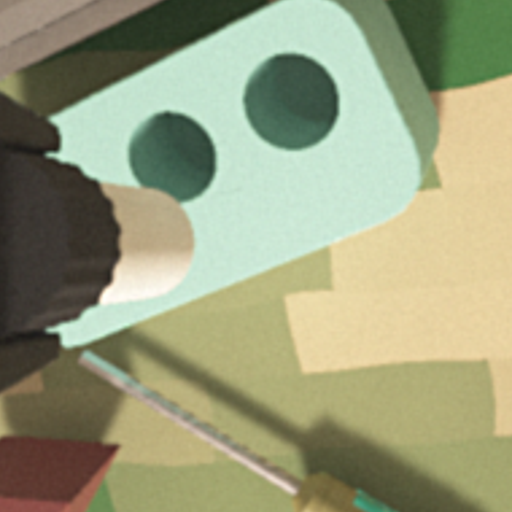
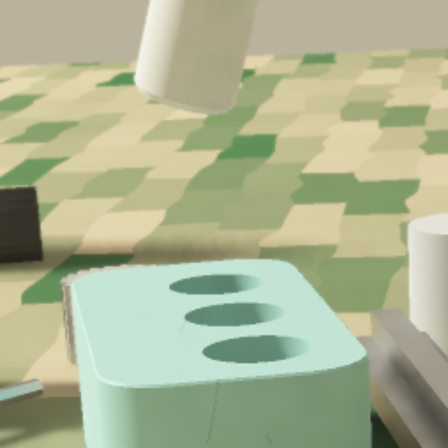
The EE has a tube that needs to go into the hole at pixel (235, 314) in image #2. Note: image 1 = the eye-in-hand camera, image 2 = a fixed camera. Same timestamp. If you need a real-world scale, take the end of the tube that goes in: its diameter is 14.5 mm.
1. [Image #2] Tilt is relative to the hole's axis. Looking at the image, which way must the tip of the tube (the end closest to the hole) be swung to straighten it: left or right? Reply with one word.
right
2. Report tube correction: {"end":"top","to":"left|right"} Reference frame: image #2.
{"end":"top","to":"left"}
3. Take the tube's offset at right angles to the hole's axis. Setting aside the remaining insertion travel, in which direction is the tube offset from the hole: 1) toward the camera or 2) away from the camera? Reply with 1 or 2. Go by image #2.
1
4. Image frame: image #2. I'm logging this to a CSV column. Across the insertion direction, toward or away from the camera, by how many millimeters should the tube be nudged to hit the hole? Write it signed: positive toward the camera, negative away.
-6
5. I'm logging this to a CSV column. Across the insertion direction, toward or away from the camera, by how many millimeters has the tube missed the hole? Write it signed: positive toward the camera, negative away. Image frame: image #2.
6
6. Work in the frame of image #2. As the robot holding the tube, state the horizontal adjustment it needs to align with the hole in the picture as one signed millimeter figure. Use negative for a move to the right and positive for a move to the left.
-6 mm
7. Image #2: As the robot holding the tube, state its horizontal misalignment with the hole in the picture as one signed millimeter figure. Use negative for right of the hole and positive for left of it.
+6 mm
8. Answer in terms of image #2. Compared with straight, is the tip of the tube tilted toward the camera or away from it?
The tip is tilted 8° away from the camera.
